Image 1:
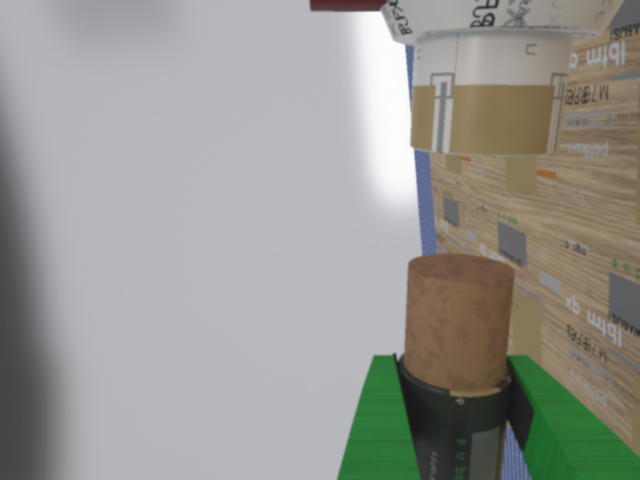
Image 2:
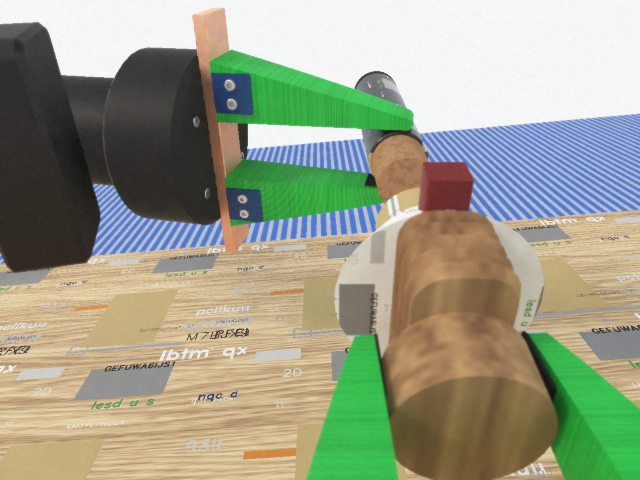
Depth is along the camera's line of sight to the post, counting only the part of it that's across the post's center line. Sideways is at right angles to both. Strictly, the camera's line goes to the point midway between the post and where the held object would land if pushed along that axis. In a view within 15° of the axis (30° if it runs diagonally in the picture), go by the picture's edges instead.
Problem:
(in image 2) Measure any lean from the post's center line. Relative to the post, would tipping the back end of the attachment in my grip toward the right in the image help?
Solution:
Yes
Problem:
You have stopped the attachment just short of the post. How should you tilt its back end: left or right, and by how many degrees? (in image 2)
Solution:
Right, 2°
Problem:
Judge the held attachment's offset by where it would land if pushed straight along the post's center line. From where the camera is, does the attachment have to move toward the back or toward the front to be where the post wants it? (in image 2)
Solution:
front
